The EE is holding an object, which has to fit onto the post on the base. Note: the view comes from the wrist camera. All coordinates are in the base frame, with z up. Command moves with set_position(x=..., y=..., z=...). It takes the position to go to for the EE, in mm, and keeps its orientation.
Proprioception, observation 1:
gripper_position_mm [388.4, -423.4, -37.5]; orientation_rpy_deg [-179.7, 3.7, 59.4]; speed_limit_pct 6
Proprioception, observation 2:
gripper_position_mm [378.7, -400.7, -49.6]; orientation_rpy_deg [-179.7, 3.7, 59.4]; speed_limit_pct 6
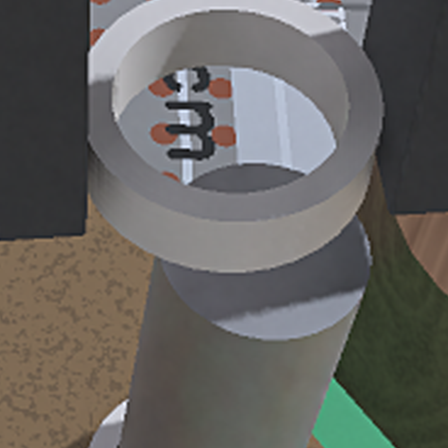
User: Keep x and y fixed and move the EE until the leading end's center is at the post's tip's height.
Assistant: set_position(x=378.7, y=-400.7, z=-56.8)
